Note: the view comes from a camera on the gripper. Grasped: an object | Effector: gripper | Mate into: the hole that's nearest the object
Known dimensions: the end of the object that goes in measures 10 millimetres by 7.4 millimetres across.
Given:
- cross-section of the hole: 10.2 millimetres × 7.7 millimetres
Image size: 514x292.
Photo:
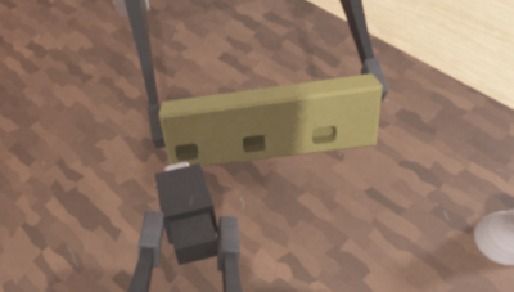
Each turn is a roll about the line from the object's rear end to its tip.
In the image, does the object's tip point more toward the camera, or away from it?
away
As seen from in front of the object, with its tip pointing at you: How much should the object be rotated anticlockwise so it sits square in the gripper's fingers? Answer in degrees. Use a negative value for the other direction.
+14
